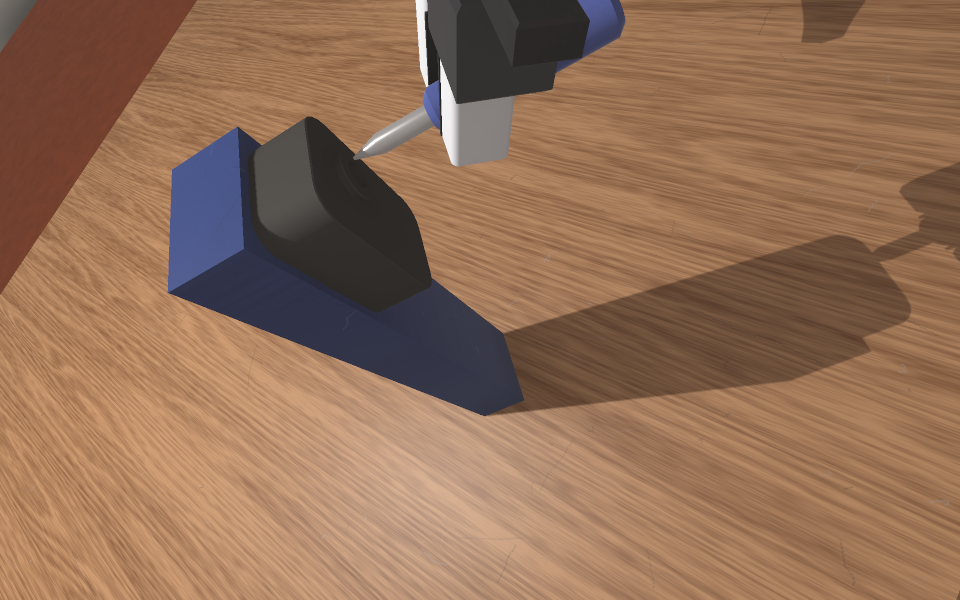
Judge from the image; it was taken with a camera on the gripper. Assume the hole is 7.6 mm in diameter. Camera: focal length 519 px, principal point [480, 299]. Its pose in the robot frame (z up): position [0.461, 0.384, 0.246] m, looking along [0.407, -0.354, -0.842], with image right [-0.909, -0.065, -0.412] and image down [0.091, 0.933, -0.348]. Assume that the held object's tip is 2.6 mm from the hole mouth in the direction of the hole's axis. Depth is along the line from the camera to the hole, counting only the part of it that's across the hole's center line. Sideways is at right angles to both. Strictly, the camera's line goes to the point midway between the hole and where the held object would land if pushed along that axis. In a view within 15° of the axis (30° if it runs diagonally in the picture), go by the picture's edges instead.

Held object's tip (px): [354, 158]
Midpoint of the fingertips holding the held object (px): [461, 113]
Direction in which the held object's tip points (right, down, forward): [-0.88, 0.41, 0.24]
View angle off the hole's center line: 69.7°

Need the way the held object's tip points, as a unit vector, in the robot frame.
[0.93, 0.36, 0.02]

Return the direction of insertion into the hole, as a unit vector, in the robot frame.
[0.94, 0.35, 0.00]

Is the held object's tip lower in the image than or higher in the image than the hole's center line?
Higher

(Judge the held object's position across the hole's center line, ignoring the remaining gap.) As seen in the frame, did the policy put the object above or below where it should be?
Above

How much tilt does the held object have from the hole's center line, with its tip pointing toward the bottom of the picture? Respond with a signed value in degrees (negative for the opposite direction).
-0.8

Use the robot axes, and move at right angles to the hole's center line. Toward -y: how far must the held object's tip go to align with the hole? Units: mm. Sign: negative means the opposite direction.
0.1

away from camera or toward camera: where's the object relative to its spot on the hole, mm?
toward camera, 3.4 mm
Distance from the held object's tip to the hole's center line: 5.1 mm
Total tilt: 1.3°
